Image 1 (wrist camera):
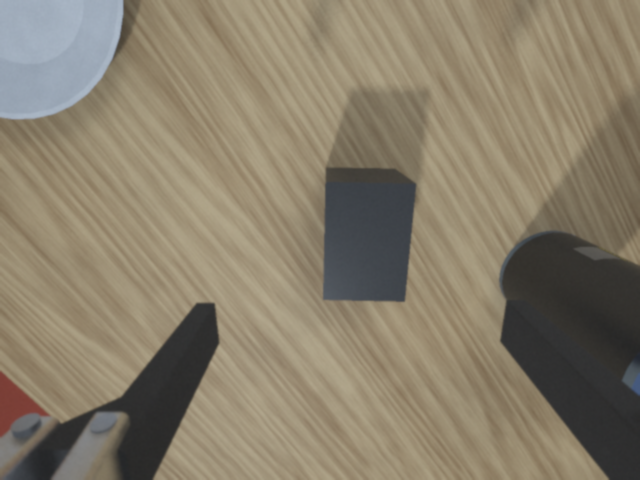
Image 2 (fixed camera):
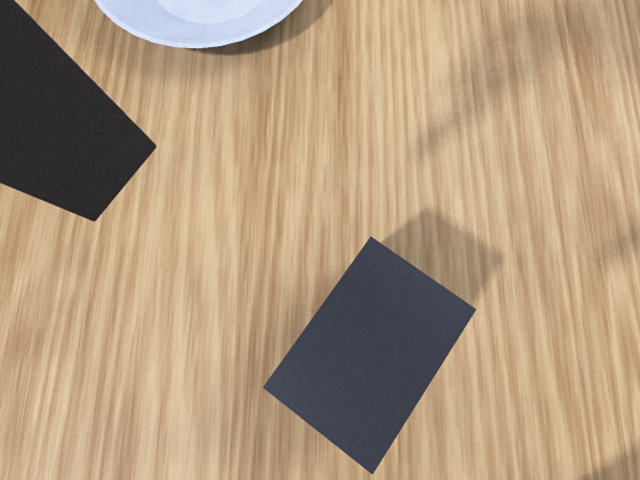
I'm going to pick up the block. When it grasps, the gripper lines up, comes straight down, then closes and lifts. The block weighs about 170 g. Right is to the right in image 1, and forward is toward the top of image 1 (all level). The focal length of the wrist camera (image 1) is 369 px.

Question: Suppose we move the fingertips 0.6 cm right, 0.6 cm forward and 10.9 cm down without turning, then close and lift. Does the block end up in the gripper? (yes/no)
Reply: yes
